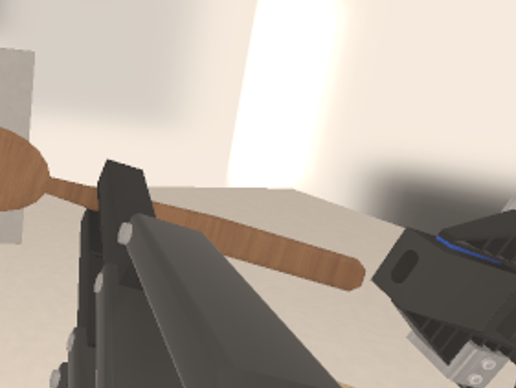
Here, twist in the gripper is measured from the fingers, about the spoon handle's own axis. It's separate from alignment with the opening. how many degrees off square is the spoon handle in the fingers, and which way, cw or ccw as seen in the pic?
29° ccw
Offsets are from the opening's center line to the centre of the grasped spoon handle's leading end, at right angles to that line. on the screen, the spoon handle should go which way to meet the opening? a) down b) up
b
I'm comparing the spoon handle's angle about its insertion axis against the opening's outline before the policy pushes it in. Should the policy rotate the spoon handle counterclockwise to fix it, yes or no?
No.
